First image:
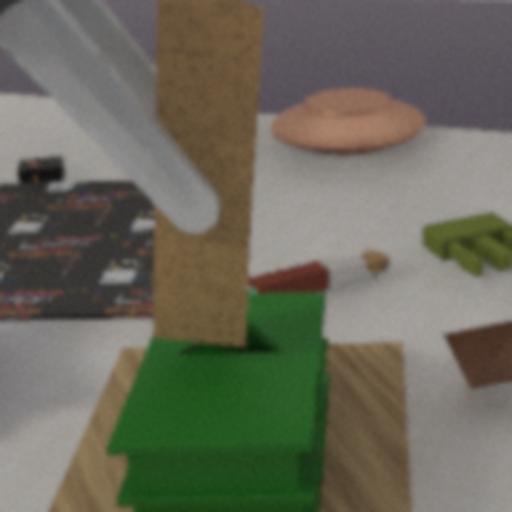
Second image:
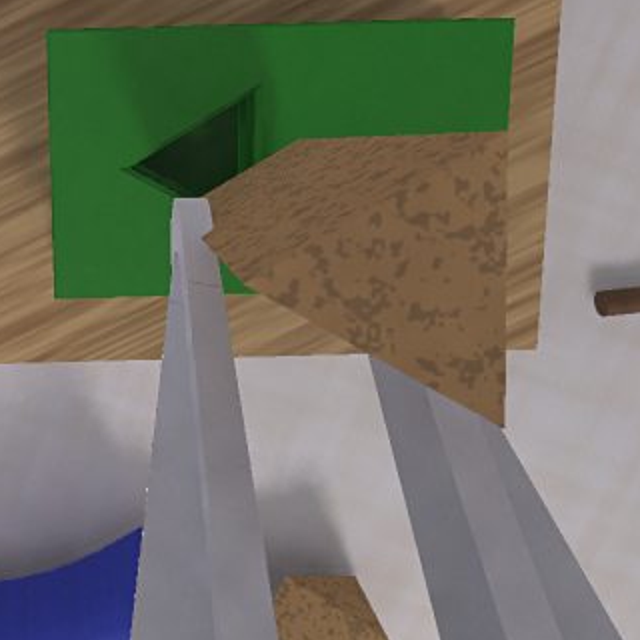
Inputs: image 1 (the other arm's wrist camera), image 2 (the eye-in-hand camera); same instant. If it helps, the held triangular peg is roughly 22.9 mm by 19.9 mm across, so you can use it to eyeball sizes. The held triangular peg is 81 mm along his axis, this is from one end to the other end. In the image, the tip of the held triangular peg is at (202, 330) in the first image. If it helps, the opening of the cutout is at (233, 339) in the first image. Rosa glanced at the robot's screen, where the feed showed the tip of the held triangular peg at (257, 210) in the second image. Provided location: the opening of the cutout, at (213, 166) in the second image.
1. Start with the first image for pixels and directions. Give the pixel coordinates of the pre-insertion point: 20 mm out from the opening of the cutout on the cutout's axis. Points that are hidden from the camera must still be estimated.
(226, 269)
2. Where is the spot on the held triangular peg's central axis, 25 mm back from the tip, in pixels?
(206, 238)
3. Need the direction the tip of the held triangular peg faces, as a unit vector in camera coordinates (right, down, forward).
[-0.09, 0.89, 0.44]
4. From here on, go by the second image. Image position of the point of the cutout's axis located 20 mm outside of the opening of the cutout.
(235, 186)
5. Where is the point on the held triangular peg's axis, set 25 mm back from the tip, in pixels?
(285, 223)
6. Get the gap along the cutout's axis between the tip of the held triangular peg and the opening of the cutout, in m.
0.0059
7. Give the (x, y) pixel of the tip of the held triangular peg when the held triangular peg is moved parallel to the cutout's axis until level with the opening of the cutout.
(250, 203)
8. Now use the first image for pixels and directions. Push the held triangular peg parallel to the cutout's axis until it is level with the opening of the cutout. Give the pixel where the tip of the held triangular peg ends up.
(205, 350)
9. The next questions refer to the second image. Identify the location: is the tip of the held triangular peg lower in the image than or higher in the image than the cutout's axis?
lower
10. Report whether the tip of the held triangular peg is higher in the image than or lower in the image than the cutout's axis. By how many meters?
0.0064 m lower
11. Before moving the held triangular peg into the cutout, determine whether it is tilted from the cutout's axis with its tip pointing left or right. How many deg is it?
3 degrees right
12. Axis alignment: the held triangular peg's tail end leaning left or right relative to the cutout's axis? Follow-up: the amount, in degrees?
3 degrees left
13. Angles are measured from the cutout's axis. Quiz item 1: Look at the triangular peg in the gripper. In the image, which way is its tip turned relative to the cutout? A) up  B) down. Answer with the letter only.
B
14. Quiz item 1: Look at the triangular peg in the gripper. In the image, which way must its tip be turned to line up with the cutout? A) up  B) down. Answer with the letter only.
A
